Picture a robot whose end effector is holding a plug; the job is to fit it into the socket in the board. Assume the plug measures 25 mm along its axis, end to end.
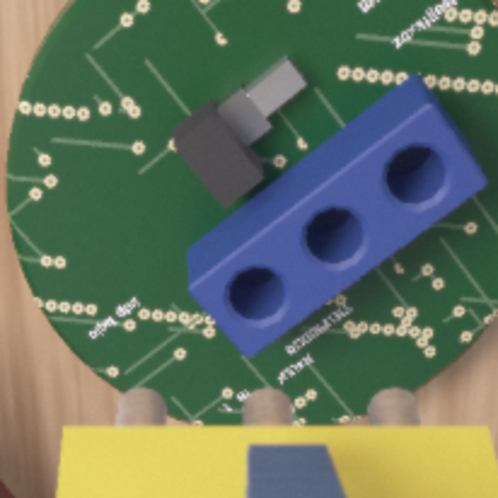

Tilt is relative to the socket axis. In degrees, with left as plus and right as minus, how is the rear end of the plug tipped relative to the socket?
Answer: +2.3°
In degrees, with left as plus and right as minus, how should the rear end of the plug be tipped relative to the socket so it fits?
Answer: -2.3°
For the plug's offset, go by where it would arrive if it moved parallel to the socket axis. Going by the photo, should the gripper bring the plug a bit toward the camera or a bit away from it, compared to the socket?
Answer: A bit away from the camera, 4.4 mm.
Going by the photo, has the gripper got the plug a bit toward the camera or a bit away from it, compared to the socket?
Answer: A bit toward the camera, 4.4 mm.
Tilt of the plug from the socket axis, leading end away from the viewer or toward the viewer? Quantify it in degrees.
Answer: toward, 7.4 degrees
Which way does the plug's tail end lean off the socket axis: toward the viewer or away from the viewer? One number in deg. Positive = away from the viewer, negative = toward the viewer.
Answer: 7.4
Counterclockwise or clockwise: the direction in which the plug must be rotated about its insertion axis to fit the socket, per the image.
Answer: counterclockwise
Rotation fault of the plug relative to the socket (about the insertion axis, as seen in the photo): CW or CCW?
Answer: CW
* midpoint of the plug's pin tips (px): [267, 408]
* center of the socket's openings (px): [335, 238]
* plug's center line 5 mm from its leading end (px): [269, 439]
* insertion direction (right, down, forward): [-0.01, -0.58, 0.81]
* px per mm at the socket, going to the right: 8.3
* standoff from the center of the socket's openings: 47.4 mm
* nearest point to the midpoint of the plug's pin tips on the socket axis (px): [381, 426]
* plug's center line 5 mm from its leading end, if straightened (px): [270, 433]
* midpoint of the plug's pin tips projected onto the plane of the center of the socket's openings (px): [244, 222]
